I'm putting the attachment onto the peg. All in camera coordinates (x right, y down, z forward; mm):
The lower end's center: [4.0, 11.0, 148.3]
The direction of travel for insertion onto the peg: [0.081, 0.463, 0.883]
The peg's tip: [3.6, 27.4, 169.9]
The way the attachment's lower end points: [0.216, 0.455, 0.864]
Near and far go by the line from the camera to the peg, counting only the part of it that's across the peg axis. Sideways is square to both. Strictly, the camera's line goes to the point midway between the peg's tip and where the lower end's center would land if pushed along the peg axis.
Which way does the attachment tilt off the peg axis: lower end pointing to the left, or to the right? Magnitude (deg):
Right, 8°

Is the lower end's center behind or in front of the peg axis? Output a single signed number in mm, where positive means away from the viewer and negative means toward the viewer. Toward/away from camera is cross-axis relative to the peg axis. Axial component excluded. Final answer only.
4

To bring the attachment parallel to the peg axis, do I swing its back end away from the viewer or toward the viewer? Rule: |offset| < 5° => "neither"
neither

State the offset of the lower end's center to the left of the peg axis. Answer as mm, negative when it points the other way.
-3
